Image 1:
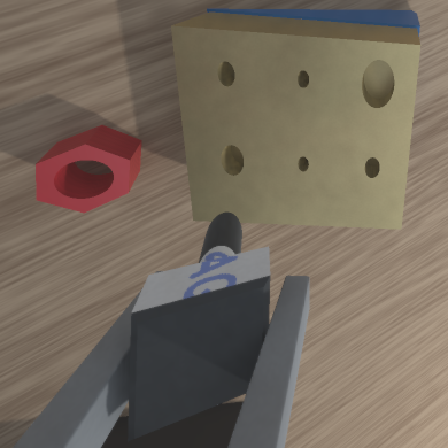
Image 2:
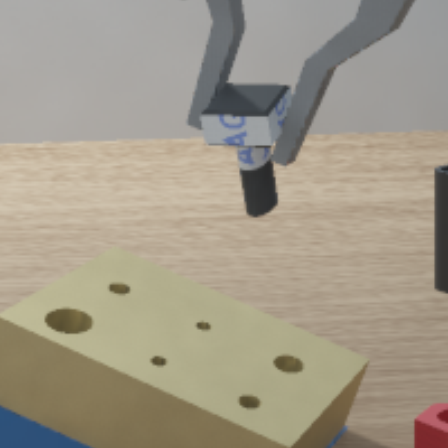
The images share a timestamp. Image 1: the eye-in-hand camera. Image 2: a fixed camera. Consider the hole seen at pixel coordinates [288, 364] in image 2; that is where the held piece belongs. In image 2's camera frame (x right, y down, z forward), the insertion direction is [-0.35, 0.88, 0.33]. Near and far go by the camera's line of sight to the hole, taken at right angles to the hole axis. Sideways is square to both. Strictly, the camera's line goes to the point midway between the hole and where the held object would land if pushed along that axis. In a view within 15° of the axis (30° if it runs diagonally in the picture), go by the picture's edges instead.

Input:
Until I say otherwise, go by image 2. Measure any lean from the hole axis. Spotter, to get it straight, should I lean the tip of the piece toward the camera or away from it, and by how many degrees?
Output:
Toward the camera, 13°
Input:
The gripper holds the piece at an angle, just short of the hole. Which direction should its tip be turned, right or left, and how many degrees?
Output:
Left, 25 degrees
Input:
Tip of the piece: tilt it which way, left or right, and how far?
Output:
25° to the left
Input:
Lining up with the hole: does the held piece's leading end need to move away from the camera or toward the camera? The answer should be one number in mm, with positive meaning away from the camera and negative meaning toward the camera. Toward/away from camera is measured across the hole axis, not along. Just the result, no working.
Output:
+7.6
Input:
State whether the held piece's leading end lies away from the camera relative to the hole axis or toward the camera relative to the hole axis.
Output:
Toward
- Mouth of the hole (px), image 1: (232, 160)
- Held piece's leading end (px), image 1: (223, 239)
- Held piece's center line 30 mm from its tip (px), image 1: (205, 346)
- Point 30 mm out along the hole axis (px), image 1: (181, 226)
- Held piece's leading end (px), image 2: (262, 205)
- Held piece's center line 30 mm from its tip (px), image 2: (246, 103)
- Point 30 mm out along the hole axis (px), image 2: (324, 269)
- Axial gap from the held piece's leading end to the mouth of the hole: 43.7 mm
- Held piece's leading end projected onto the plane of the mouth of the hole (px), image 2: (211, 347)
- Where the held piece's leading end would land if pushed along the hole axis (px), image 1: (284, 136)
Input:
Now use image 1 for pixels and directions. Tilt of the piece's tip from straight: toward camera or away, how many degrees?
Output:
Away, 26°
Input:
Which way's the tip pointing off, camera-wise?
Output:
Away from the camera.
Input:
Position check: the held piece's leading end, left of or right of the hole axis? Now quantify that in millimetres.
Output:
Right, 11.1 mm
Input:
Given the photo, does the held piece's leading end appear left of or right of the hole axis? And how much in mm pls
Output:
Right, 11.1 mm
